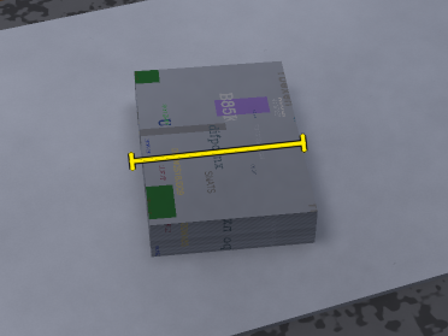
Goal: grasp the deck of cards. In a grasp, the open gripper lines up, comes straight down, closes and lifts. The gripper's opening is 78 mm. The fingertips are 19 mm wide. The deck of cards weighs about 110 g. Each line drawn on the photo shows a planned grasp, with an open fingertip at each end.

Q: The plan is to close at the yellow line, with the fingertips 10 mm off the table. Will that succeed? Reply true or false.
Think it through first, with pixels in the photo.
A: Open fingertips: (131, 161) and (303, 142)
Way in: clear.
The fingers overlap it by 10 mm from their tips.
Width at the pads: 70 mm
Once gripped, the pads press on it head-on.
Weight: about 110 g
Center of mass: (220, 153), 1 mm horizontally from the middle of where it's gripped
The pads can hold that.
Answer: true
